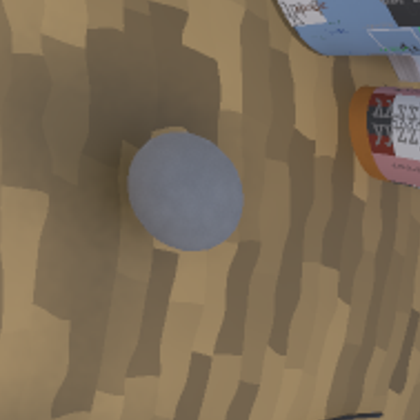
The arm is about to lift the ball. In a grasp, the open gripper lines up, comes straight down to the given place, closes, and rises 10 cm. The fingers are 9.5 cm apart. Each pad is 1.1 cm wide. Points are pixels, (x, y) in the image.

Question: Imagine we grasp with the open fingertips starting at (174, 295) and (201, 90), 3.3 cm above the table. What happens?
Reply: It's held firmly, and lifts cleanly.
